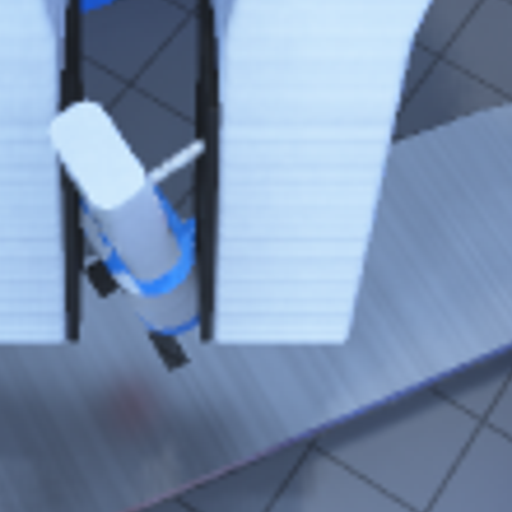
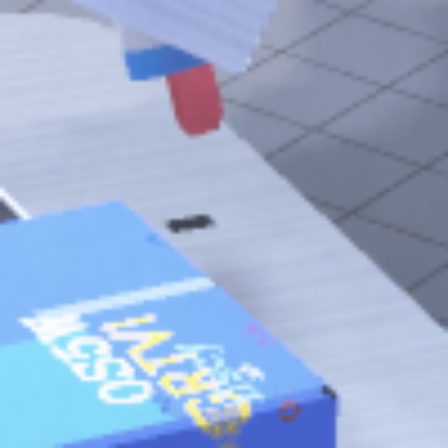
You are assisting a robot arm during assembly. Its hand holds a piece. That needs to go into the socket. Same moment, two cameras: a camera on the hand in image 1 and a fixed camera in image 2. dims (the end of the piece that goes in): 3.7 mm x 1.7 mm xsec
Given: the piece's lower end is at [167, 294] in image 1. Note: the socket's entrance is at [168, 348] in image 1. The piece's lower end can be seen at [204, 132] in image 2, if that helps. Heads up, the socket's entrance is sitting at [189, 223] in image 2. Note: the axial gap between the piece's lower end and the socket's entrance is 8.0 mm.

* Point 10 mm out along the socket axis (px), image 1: [185, 291]
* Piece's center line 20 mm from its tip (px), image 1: [134, 229]
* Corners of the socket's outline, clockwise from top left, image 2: [162, 221], [206, 214], [217, 225], [173, 233]
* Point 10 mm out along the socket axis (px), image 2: [194, 117]
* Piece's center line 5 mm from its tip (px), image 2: [189, 75]
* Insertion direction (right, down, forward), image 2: [-0.06, 0.88, 0.47]
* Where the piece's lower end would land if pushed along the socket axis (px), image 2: [200, 217]
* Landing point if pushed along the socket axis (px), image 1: [155, 339]

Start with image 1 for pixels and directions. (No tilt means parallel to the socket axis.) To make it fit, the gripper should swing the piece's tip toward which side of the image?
Left

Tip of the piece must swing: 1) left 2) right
1

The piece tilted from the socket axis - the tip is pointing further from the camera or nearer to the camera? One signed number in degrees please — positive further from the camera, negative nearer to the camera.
20.3

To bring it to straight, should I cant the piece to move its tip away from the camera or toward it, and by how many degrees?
Tip toward the camera, 20.3°

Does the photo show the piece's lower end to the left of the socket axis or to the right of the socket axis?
Left

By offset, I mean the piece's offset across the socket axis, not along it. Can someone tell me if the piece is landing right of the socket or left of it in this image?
It's landing left of it.

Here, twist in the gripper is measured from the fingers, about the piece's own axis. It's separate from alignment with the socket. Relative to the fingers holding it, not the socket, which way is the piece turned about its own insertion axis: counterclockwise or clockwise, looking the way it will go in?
Counterclockwise

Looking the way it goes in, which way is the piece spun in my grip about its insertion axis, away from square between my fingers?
Counterclockwise

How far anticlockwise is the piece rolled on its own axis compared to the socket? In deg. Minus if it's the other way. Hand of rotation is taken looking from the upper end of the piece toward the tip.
4.9
